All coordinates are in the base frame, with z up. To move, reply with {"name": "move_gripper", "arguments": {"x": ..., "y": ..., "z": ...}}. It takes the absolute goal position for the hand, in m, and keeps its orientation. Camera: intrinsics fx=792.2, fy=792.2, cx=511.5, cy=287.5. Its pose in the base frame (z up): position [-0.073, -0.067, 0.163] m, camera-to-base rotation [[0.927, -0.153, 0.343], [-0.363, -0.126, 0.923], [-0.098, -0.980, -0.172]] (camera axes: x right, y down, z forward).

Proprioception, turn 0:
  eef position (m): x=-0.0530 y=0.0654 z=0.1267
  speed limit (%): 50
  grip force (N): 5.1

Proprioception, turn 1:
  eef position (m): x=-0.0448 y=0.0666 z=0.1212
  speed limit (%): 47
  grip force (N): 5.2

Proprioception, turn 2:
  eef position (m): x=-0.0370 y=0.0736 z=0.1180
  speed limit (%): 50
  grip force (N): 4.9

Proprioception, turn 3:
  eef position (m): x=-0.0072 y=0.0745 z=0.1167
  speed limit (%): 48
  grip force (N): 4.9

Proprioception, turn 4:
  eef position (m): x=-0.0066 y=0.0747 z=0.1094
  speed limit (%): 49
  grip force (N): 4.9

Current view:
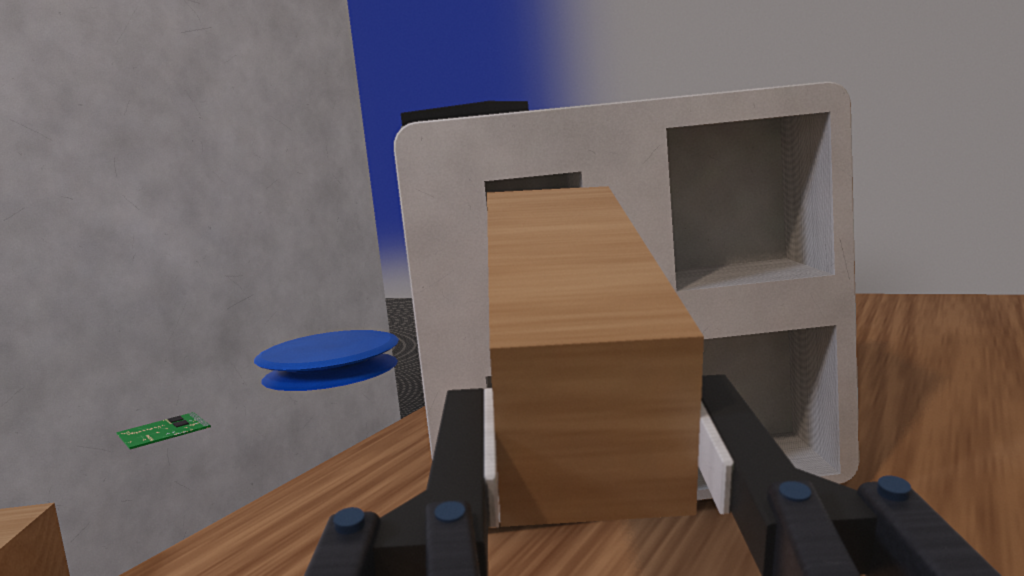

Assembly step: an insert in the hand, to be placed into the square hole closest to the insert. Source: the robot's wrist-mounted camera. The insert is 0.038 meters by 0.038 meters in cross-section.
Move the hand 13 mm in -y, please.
{"name": "move_gripper", "arguments": {"x": -0.0066, "y": 0.0617, "z": 0.1094}}

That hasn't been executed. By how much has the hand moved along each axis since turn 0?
x=0.0464 y=0.0093 z=-0.0173
